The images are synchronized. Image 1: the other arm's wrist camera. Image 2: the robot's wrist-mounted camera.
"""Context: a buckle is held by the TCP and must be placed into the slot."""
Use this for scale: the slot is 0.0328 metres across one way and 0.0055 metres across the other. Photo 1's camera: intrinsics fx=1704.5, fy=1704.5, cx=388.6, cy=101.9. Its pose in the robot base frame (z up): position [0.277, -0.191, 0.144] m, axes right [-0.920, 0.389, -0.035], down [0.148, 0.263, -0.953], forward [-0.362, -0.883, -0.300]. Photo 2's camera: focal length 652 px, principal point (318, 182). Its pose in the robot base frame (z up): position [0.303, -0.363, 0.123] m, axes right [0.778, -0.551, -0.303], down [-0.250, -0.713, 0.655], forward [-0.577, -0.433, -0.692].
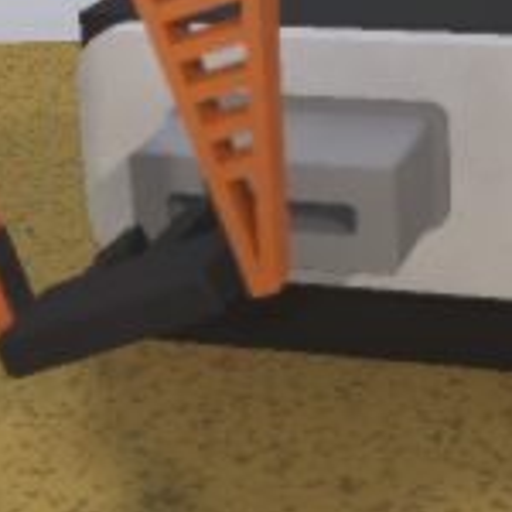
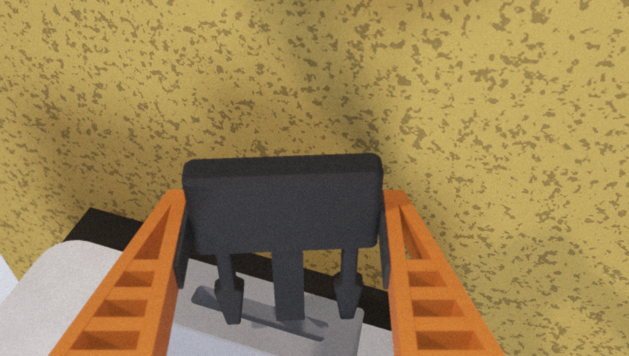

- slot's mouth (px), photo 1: (260, 213)
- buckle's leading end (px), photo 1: (203, 214)
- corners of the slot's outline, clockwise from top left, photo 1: (167, 192), (355, 204), (356, 236), (169, 222)
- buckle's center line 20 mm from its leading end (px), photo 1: (162, 261)
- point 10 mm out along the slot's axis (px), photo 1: (240, 236)
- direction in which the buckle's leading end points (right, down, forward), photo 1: [0.22, -0.30, 0.93]
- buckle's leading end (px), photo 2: (290, 314)
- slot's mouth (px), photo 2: (258, 312)
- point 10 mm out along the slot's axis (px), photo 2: (258, 286)
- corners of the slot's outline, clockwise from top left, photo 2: (199, 284), (330, 323), (322, 343), (189, 302)
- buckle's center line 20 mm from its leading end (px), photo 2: (287, 256)
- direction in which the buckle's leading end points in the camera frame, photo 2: [0.00, 0.72, 0.69]
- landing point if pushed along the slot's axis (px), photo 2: (290, 326)
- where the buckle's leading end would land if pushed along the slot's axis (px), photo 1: (214, 203)
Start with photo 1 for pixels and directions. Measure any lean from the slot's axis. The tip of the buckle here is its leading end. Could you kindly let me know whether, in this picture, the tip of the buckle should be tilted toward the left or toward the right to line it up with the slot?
The tip should be tilted toward the right.
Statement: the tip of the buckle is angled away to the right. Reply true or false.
false
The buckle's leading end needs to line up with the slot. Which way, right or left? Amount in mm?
8.1 mm right
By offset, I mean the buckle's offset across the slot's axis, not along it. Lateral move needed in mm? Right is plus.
8.1 mm
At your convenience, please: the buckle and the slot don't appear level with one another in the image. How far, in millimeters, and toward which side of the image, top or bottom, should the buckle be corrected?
Toward the bottom, 0.9 mm
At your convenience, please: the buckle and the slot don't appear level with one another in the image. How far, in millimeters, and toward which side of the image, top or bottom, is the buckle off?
Toward the top, 0.9 mm
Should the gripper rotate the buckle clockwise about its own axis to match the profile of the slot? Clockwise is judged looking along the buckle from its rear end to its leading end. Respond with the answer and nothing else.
yes
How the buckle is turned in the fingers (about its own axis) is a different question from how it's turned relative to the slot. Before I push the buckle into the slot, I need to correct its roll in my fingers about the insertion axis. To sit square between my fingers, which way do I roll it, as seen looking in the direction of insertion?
Clockwise
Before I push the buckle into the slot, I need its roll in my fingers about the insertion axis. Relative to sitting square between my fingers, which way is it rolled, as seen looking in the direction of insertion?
Counterclockwise
